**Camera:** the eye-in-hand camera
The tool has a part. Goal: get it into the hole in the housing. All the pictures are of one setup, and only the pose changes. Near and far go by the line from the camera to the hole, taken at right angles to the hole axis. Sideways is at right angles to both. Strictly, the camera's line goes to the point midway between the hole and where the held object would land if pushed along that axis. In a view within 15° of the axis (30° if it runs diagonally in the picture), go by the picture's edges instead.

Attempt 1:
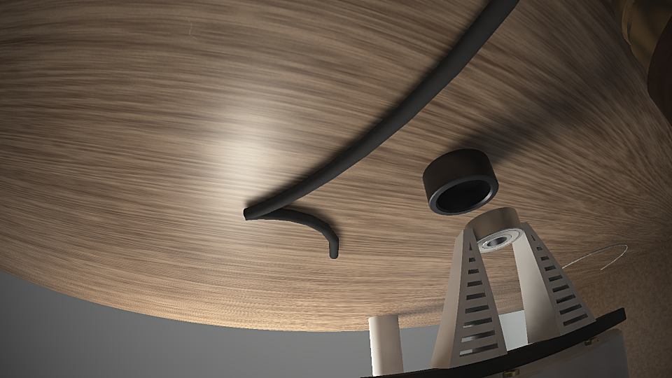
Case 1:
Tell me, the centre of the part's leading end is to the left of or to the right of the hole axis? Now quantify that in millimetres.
7.4 mm right

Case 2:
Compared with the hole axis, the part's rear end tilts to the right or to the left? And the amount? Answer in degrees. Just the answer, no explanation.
1° right

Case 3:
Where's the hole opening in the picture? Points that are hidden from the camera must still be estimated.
(464, 197)

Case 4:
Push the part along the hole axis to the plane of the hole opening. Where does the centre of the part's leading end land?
(483, 198)

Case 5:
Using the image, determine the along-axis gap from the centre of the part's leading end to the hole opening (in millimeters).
11.1

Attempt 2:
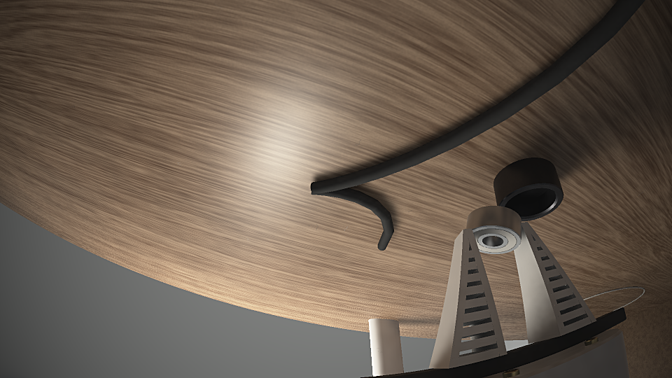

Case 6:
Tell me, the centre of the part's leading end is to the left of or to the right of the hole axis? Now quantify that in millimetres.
17.4 mm left

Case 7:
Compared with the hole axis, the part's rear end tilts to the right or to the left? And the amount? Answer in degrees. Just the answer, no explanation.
10° left

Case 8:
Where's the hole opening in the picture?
(531, 204)

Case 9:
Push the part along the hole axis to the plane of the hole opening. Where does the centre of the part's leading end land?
(492, 208)

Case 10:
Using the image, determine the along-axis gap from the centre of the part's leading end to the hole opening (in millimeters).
6.6

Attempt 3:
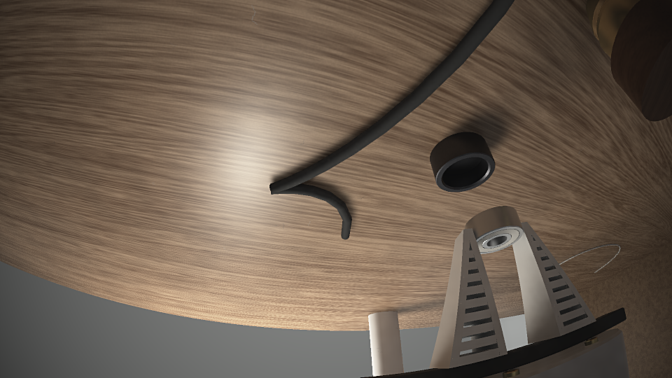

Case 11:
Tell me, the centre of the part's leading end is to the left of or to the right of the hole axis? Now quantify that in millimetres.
3.8 mm right

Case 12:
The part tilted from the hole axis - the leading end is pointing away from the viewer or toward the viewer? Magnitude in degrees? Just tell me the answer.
2° away

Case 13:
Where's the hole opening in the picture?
(466, 174)

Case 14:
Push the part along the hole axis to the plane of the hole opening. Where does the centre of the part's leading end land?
(471, 165)

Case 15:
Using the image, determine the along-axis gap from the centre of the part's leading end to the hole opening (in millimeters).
29.6

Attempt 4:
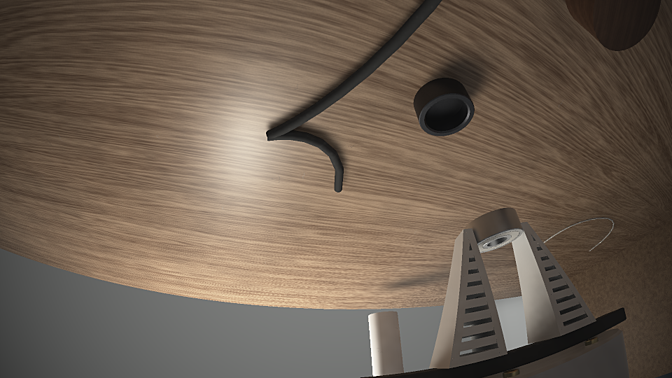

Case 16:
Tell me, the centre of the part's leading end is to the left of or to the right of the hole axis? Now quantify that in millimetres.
2.0 mm right

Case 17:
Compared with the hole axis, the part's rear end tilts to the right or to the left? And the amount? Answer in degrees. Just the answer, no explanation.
3° right

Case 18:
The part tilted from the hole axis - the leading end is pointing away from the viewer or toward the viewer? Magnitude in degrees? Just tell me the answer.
3° toward

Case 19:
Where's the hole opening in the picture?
(447, 116)

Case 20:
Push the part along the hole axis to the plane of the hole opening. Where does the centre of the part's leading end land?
(451, 116)

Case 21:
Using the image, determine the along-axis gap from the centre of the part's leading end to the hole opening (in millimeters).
60.8

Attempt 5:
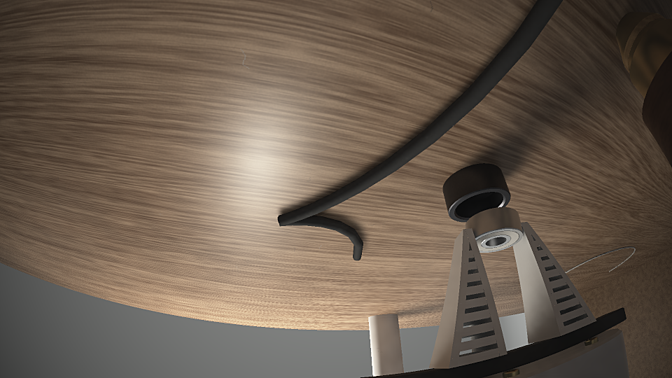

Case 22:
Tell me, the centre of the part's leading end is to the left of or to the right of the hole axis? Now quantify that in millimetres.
3.3 mm right

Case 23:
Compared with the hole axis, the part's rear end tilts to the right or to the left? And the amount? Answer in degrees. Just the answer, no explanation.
4° left

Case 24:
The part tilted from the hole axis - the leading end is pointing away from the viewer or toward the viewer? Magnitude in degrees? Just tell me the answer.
3° away

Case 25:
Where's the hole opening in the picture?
(480, 207)

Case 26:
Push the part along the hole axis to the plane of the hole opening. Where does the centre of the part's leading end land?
(484, 195)

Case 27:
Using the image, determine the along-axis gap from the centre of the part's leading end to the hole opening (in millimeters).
12.5

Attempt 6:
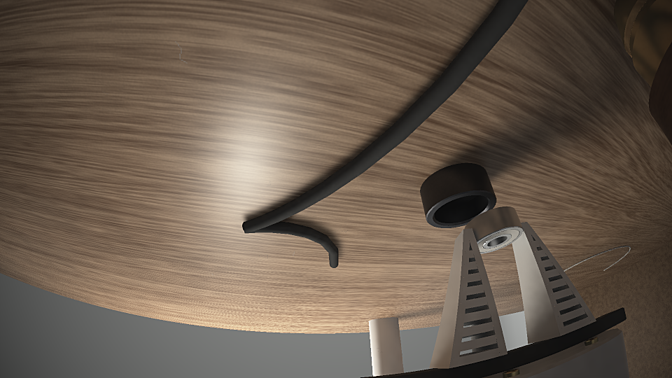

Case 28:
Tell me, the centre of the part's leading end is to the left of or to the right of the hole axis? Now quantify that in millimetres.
10.1 mm right

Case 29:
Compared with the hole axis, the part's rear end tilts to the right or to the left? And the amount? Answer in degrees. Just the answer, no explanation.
3° right

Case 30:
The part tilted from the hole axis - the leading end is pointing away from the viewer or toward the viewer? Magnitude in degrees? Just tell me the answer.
0°

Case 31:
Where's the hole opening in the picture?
(462, 211)

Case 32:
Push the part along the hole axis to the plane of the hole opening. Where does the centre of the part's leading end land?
(486, 208)

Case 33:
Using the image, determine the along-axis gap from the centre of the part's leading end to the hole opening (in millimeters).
6.3

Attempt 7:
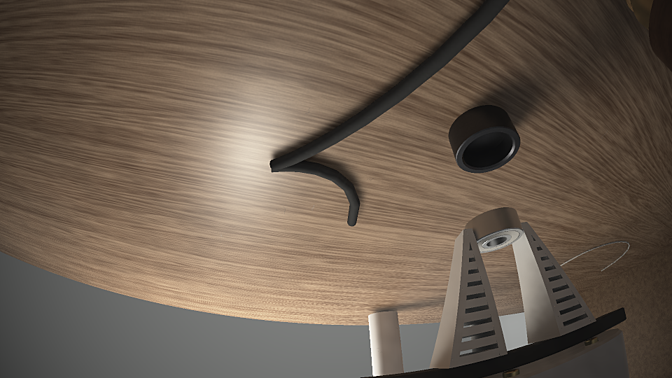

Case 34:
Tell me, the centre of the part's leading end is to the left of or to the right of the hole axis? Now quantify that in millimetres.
9.1 mm left

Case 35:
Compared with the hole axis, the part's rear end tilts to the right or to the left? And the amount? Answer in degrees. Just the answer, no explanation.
1° right

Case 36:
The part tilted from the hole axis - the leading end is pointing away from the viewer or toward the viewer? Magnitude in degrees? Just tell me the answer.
1° toward

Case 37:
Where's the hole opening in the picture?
(489, 152)

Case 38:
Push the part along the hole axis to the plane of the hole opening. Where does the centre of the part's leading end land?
(474, 168)

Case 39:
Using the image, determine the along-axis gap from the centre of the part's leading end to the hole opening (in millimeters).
27.3

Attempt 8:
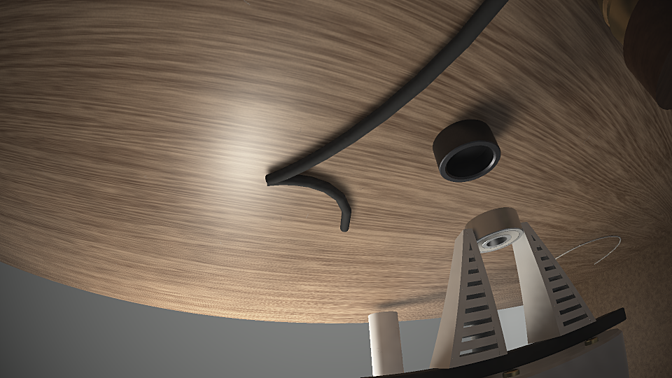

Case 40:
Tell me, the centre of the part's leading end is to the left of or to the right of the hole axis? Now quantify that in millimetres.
0.0 mm

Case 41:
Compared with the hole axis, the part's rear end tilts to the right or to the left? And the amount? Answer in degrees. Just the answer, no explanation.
0°

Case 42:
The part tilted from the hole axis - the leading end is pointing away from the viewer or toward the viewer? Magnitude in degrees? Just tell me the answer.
0°

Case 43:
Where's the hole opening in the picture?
(470, 163)

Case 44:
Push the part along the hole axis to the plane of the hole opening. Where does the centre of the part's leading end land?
(470, 163)

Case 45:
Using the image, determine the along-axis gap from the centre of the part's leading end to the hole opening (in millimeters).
29.9
